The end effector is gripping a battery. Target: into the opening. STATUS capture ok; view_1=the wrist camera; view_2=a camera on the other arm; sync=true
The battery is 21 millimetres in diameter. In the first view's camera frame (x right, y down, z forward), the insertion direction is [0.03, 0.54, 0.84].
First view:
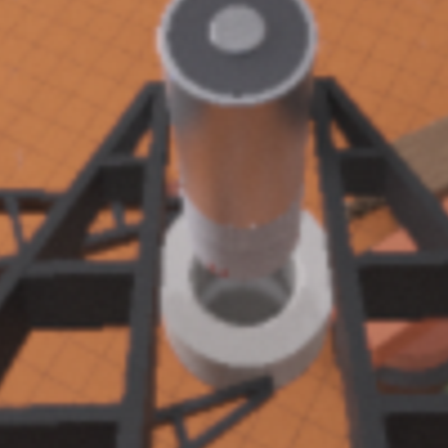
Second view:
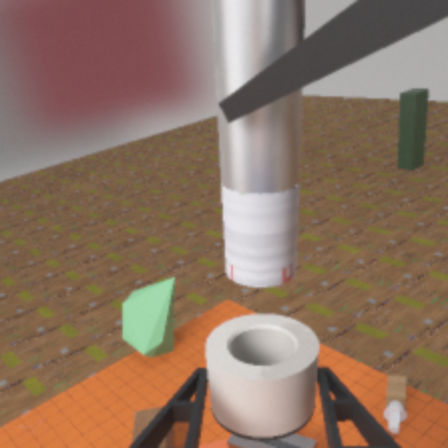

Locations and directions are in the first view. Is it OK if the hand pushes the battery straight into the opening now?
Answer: Yes. It's lined up and straight, so slide it straight in.
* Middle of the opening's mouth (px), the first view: (245, 273)
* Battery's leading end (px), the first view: (244, 226)
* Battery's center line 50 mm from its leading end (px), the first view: (240, 103)
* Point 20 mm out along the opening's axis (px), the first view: (244, 239)
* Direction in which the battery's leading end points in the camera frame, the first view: [0.03, 0.54, 0.84]
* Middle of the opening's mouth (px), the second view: (262, 343)
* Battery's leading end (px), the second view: (261, 271)
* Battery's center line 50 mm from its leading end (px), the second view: (259, 84)
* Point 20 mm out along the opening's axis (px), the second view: (261, 290)
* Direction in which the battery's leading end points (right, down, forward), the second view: [0.01, 0.83, 0.56]
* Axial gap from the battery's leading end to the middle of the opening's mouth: 26.6 mm
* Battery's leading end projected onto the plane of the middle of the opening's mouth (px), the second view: (262, 343)
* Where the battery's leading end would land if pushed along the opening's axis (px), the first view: (245, 273)
